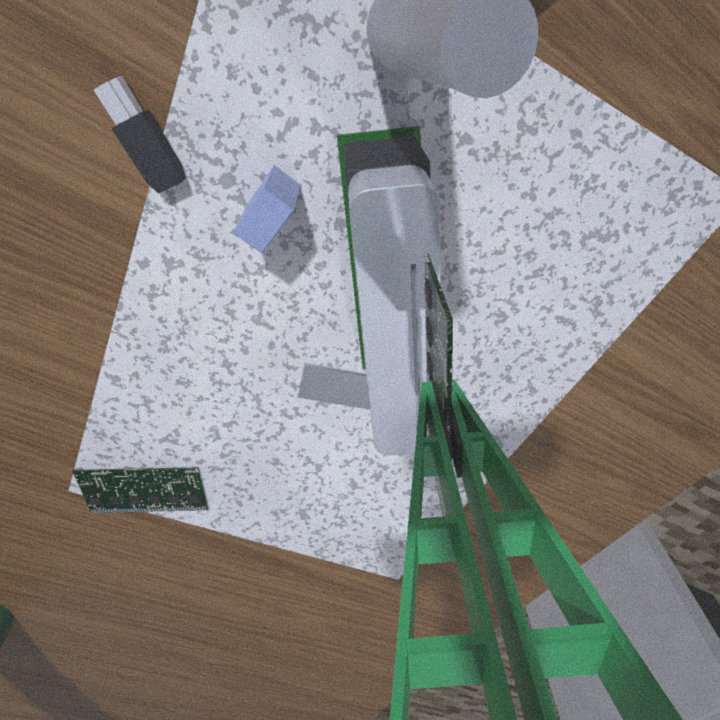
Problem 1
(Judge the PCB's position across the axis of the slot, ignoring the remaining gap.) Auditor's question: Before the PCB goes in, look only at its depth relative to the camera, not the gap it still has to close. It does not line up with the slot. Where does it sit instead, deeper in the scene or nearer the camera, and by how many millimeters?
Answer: Nearer the camera, 10.6 mm
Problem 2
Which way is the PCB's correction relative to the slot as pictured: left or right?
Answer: Left
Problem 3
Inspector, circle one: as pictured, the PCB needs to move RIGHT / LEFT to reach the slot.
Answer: Left
